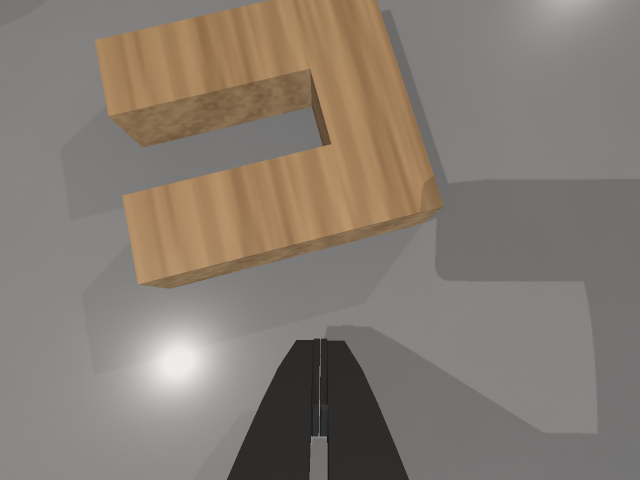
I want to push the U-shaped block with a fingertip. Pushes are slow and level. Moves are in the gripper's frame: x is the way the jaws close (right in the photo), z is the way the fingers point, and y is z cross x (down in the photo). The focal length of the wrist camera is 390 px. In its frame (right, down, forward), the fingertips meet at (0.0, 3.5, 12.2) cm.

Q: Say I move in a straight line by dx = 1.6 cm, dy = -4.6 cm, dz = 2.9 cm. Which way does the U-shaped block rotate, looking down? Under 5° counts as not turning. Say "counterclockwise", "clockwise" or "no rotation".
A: counterclockwise

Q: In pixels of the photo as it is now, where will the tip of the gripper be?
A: (371, 186)

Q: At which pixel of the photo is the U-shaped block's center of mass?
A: (278, 133)

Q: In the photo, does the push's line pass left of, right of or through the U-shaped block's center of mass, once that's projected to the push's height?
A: Right of it
